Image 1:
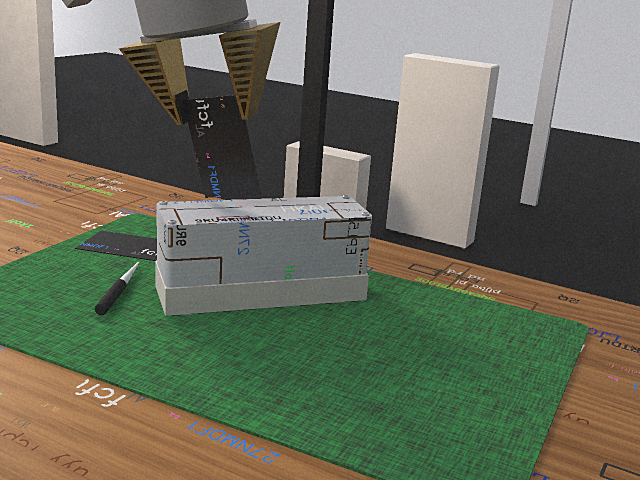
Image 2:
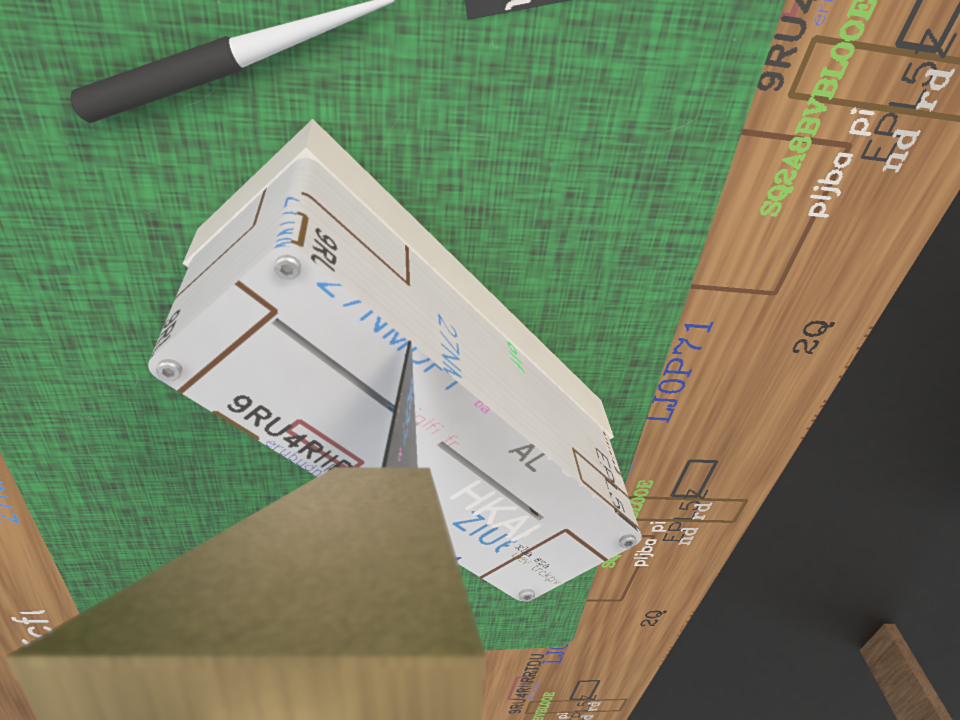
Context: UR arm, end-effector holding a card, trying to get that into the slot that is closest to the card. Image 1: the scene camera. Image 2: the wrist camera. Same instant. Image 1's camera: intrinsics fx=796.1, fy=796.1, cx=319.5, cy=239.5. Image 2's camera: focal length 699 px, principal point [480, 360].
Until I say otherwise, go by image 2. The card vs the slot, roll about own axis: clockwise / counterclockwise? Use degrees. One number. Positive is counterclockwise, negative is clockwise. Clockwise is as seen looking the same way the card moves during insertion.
-40

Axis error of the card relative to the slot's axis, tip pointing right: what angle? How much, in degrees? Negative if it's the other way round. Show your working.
Tip at [414, 423]
20 mm back along its center line: [407, 463]
If it were straight, that would be at [416, 475]
The difference has a component of 8.7 px left
At about 3.74 px/mm, that's 8.7 / 3.74 = 2.3 mm
Its rear end leans asin(2.3 / 20) = 7° that way, so its tip points right
=> 7

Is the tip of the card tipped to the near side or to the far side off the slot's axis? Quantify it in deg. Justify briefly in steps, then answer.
Tip at [414, 423]
20 mm back along its center line: [407, 463]
If it were straight, that would be at [416, 475]
The difference has a component of 10.3 px to the near side
At about 2.52 px/mm, that's 10.3 / 2.52 = 4.1 mm
Its rear end leans asin(4.1 / 20) = 12° that way, so its tip points to the far side
=> far side, 12°

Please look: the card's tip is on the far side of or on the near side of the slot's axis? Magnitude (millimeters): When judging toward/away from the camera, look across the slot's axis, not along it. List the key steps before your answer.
Image 2: tip at [414, 423], slot at [350, 377]
Image 1: tip at [232, 196], slot at [209, 208]
Let g be the gap along the axis, d the offset away from image 2's camera, and s the offset to the right in image 2
s ≈ 18.4 mm
In image 2 it looks 12.3 mm out along the axis: 0.65 g + 0.76 d - 0.05 s = 12.3
In image 1 it looks 10.4 mm out along the axis: 0.95 g - 0.17 d + 0.26 s = 10.4
Solving: g = 7.8 mm, d = 10.7 mm
=> far side, 10.7 mm

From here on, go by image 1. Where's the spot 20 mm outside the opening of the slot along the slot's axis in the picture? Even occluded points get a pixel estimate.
[210, 185]

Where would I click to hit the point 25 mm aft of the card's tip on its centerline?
[226, 168]

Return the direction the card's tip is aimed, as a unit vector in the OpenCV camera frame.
[0.17, 0.92, 0.36]

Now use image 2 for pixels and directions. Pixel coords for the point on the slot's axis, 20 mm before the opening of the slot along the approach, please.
[347, 426]

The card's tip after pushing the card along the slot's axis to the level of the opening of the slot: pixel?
[413, 405]

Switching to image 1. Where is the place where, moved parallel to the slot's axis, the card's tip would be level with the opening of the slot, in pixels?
[232, 205]
